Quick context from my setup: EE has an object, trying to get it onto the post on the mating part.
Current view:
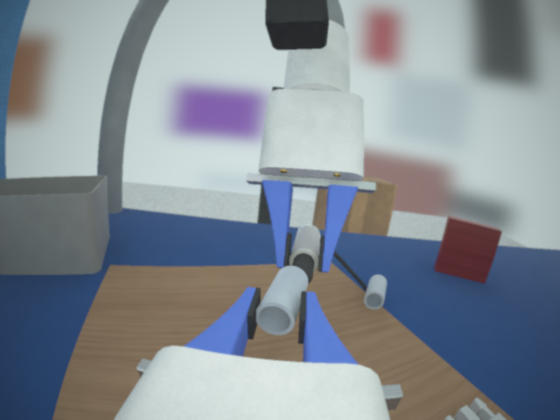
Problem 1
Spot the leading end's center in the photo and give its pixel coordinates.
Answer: [292, 280]
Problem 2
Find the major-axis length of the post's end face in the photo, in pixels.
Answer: 19 px
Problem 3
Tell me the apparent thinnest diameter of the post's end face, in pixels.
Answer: 16 px
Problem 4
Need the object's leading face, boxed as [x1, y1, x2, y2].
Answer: [276, 265, 308, 293]
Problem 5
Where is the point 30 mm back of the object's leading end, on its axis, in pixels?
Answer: [279, 308]
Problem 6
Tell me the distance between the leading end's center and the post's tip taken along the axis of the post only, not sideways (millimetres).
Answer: 3.2 mm
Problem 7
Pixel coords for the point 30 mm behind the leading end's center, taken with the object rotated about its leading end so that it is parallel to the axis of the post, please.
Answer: [285, 309]
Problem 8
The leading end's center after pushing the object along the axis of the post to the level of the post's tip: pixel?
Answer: [292, 277]
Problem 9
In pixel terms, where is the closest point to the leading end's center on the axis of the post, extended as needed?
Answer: [300, 282]
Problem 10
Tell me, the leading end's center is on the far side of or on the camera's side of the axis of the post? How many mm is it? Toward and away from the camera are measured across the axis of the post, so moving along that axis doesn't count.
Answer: camera's side, 0.2 mm
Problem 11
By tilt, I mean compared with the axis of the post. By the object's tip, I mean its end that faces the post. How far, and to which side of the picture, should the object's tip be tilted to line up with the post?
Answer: 5° to the left
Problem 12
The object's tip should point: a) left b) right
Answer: a
